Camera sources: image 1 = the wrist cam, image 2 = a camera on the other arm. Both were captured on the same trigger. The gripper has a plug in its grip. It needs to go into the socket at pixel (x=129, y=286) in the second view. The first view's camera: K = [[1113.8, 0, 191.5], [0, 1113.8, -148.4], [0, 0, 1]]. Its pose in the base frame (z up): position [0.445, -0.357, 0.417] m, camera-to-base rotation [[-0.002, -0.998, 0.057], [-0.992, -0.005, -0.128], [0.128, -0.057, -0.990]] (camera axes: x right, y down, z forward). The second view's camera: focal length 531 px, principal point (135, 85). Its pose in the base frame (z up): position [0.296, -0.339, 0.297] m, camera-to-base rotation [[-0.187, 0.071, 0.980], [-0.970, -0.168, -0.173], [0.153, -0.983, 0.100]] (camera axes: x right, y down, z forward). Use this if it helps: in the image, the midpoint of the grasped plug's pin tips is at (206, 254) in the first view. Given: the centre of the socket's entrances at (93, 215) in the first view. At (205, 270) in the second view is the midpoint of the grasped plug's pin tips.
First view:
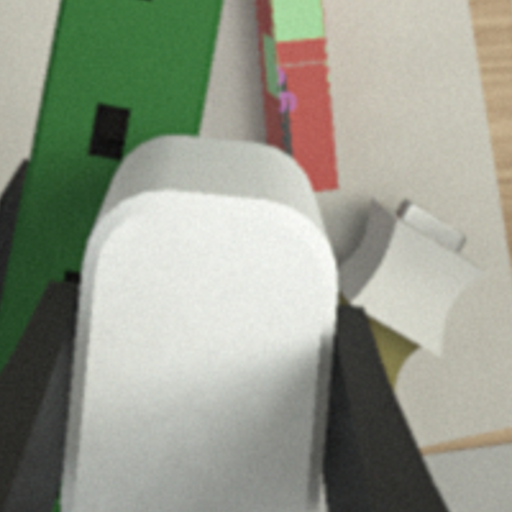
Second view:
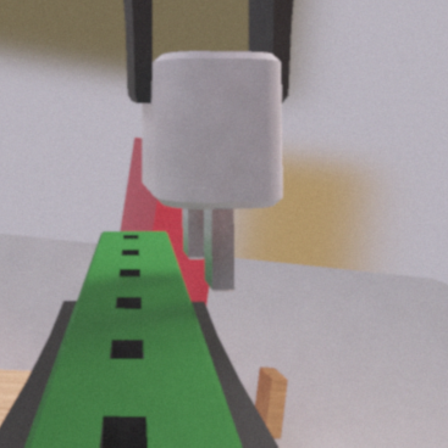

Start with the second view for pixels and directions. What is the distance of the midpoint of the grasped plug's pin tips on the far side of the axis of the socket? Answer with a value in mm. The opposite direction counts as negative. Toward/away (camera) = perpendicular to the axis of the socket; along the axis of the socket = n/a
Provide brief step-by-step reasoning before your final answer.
The second view: leading end at (205, 270), socket at (129, 286)
The first view: leading end at (206, 254), socket at (93, 215)
Let g be the gap along the axis, d the offset away from the second view's camera, and s the offset to the right in the second view
s ≈ 15.4 mm
In the second view it looks 3.1 mm out along the axis: 0.97 g + 0.26 d - 0.02 s = 3.1
In the first view it looks -1.5 mm out along the axis: 0.25 g - 0.95 d - 0.17 s = -1.5
Solving: g = 3.6 mm, d = -0.2 mm
Answer: -0.2

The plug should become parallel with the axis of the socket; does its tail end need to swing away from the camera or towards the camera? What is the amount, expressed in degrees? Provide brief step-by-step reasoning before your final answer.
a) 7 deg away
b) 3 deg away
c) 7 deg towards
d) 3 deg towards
If it were straight, the plug would be seen about 77° from end-on
It's seen about 74° from end-on
Its tail end leans 77 - 74 = 3° towards the camera, so its leading end points away from the camera
Answer: b

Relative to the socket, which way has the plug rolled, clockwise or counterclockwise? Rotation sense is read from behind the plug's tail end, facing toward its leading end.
counterclockwise

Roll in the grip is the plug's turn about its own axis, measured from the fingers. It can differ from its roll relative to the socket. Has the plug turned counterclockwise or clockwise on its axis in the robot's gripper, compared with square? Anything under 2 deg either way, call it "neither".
neither

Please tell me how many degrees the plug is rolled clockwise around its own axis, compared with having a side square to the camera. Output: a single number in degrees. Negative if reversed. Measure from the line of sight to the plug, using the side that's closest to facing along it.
-13

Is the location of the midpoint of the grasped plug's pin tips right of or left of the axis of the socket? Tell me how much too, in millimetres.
15.4 mm right

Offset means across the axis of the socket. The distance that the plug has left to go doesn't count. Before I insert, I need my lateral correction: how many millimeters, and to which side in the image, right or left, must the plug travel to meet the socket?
15.4 mm, left
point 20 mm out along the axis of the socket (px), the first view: (74, 257)
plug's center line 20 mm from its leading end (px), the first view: (203, 311)
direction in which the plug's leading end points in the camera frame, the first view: [0.03, 0.05, 1.00]
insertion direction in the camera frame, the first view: [0.02, 0.09, 1.00]
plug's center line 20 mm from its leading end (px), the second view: (204, 170)
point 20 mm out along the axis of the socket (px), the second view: (129, 186)
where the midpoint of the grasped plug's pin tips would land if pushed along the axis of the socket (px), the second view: (205, 288)
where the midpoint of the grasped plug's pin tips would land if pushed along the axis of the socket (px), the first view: (206, 247)
